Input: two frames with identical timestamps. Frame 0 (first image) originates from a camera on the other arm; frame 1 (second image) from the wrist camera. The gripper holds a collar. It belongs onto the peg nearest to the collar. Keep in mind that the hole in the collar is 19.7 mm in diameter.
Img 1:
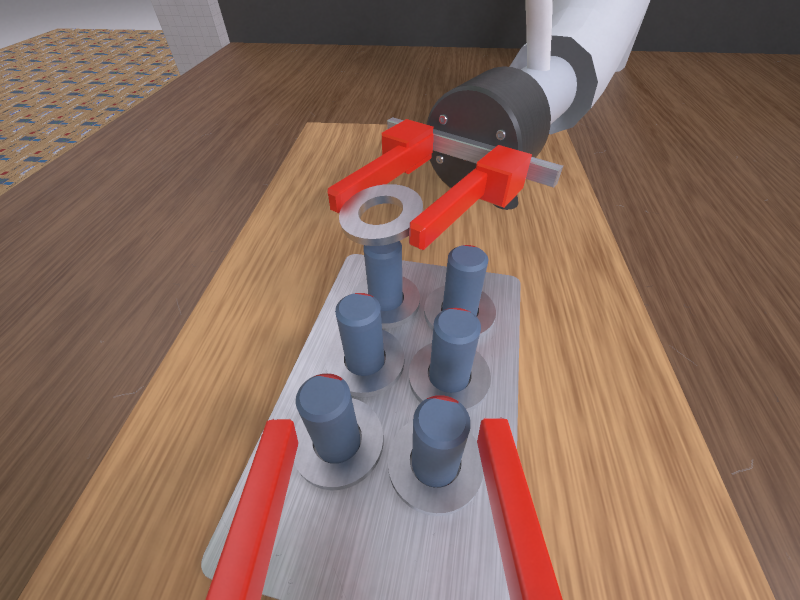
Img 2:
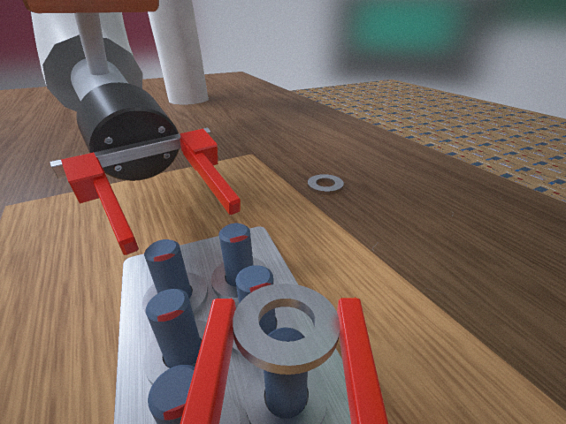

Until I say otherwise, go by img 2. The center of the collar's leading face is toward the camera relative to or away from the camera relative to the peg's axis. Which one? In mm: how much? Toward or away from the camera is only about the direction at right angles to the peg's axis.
1.8 mm toward
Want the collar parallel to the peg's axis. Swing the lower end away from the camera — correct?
Yes
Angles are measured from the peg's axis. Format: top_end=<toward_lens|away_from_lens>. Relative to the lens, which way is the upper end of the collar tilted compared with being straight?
top_end=away_from_lens
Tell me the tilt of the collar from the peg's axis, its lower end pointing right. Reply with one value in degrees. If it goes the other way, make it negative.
-4.2
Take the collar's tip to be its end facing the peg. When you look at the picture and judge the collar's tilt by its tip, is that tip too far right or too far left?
The tip is too far left.
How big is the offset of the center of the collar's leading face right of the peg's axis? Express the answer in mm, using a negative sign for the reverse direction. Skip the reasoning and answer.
0.6
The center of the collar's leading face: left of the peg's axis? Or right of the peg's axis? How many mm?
0.6 mm right
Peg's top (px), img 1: [382, 243]
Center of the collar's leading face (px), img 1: [382, 217]
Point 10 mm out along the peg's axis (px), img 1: [381, 225]
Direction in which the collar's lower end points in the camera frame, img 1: [0.14, 0.61, 0.78]
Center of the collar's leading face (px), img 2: [286, 327]
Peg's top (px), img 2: [285, 345]
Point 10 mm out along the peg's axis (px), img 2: [284, 328]
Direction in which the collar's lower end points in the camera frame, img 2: [-0.07, 0.90, 0.43]
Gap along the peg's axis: 13.1 mm
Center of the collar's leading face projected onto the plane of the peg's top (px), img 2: [286, 349]
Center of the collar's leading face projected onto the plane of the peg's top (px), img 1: [383, 241]
